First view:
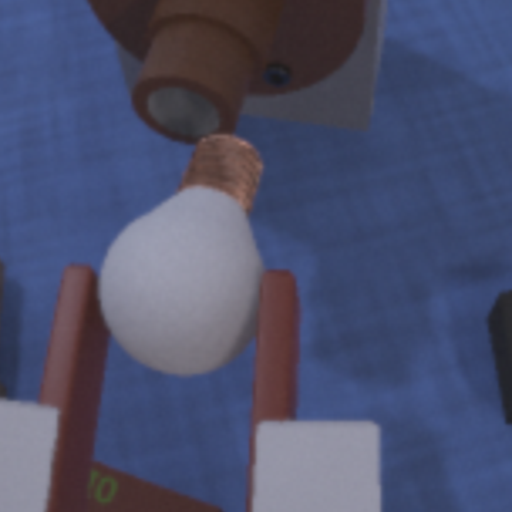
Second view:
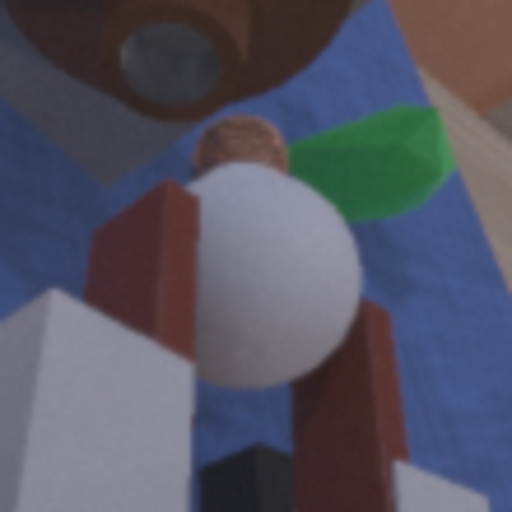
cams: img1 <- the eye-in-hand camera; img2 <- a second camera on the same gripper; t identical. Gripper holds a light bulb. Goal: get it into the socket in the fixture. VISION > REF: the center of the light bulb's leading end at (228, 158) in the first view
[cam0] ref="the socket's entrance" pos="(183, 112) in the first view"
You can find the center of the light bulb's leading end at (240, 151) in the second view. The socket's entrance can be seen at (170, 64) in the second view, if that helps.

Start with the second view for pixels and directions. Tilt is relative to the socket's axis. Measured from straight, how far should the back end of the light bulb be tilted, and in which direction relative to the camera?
8°, away from the camera
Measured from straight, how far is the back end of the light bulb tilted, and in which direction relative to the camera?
8°, toward the camera
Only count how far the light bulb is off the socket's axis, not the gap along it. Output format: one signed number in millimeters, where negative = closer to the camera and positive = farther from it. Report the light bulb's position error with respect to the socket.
3.9
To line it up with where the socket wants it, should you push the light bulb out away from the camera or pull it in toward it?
Pull in
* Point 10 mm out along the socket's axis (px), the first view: (167, 158)
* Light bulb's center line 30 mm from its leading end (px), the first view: (176, 311)
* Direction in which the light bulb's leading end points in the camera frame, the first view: [0.13, -0.68, 0.72]
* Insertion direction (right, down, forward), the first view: [0.13, -0.79, 0.60]
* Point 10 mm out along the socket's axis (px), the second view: (158, 107)
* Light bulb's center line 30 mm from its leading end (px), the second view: (247, 300)
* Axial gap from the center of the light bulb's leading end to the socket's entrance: 10.7 mm
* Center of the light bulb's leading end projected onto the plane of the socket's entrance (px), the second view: (247, 103)
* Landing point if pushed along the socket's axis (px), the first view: (243, 108)
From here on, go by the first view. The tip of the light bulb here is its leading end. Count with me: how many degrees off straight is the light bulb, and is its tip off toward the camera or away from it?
9 degrees, away from the camera.
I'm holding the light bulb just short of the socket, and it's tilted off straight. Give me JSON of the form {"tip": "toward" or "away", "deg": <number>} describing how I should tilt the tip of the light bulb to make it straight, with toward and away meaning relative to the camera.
{"tip": "toward", "deg": 9}
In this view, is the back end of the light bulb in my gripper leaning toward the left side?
Yes
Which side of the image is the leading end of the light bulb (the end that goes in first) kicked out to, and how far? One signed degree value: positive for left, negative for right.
-3°
